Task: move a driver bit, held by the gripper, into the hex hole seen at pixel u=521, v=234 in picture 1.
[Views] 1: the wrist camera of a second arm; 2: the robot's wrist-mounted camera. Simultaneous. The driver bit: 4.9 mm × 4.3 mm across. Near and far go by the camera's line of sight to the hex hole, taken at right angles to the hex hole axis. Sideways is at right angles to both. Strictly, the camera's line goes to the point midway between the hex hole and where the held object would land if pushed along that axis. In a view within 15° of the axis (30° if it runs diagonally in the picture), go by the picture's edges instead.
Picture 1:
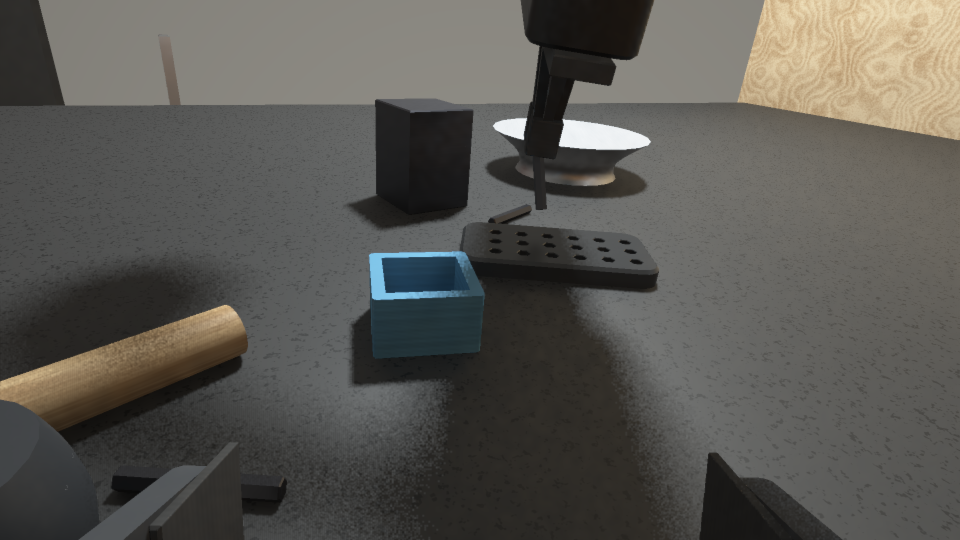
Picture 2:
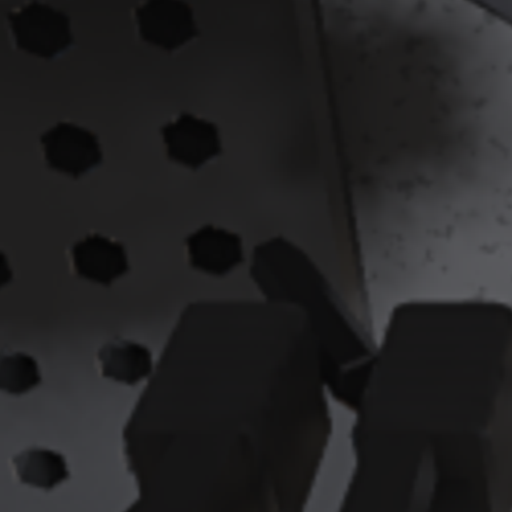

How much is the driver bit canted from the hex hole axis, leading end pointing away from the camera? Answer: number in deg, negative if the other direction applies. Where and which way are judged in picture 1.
-17
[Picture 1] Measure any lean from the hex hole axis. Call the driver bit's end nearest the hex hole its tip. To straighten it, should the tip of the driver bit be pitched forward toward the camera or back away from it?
The tip should be pitched back away from the camera.
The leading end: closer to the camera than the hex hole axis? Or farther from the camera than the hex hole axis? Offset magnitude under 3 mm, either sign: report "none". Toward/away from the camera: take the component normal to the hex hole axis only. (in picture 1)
farther
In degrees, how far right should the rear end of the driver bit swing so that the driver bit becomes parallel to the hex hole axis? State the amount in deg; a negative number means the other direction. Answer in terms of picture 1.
10
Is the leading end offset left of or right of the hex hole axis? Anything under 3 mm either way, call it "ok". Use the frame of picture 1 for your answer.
right
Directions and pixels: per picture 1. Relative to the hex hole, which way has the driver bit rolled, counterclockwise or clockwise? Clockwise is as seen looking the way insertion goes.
clockwise
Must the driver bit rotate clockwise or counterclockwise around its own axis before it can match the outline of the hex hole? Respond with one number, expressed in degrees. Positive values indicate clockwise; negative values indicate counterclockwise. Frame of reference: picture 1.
-17
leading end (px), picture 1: (541, 209)
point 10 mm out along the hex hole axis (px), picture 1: (524, 211)
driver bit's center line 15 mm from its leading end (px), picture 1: (539, 173)
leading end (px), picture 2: (276, 261)
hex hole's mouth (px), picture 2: (190, 141)
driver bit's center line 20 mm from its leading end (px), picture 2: (330, 336)
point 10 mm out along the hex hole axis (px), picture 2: (174, 192)
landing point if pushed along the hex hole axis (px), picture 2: (285, 214)
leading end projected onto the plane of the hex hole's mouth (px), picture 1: (538, 229)
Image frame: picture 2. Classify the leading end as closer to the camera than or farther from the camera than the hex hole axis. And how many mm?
4.6 mm farther
